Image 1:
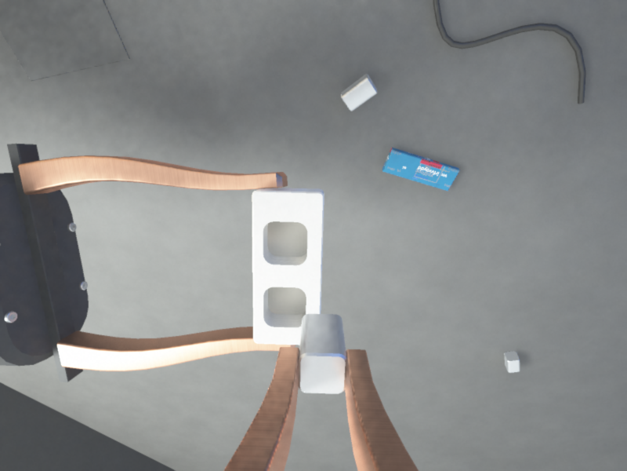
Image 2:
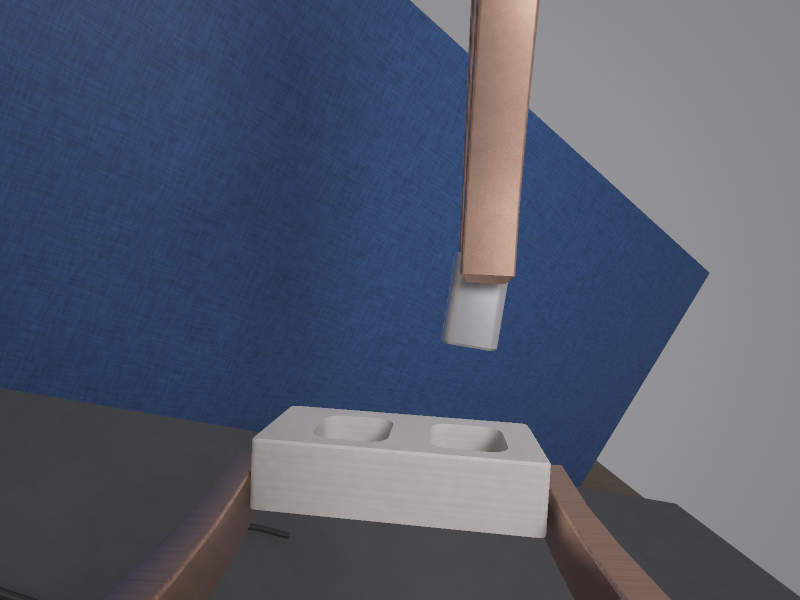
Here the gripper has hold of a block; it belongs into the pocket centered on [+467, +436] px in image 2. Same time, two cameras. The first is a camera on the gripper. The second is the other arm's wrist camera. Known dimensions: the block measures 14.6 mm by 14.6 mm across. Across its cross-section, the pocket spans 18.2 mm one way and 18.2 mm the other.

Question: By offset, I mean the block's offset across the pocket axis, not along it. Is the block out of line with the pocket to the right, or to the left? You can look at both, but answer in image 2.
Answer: left

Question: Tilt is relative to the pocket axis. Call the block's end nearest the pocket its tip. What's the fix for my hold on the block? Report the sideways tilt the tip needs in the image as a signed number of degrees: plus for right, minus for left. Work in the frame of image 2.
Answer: 6°

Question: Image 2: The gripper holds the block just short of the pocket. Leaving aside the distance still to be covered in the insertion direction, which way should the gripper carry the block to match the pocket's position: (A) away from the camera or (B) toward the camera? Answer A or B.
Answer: B

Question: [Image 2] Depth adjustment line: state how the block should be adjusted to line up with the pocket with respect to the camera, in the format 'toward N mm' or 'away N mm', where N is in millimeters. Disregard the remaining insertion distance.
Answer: toward 15.6 mm
